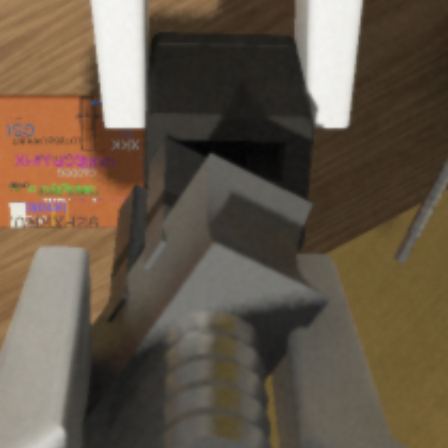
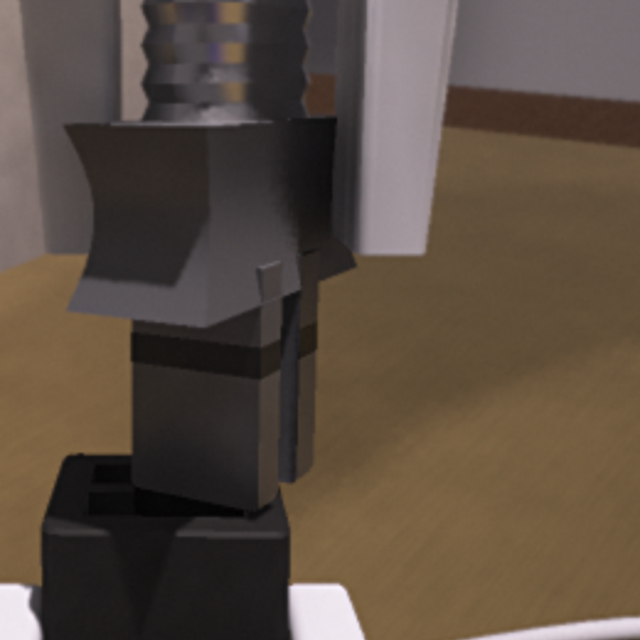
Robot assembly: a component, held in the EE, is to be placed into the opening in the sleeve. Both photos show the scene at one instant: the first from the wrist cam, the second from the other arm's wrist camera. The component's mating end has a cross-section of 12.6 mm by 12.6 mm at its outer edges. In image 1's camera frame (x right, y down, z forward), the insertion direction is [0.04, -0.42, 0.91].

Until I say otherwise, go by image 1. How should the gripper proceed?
Turn the component 28° counterclockwise, as seen from its tail end. Move the component 0.5 cm right. Then push it straight in.
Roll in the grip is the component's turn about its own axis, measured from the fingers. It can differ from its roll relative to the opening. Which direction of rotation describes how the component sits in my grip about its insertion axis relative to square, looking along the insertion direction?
Clockwise
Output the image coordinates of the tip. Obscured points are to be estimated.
(184,192)
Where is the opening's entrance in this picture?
(226,187)
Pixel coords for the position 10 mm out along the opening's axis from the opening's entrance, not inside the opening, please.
(229,236)
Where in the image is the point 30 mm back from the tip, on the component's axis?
(184,363)
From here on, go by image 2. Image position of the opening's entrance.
(166,488)
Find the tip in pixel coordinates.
(224,479)
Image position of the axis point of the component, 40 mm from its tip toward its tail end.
(229,40)
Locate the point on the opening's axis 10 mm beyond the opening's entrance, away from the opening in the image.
(166,385)
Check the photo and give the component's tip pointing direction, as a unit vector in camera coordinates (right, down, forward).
[0.01, 0.98, 0.20]
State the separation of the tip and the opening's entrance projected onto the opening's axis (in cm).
0.1 cm
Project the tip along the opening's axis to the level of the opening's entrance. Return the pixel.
(224,488)
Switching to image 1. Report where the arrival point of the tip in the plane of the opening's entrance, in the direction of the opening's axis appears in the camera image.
(184,188)
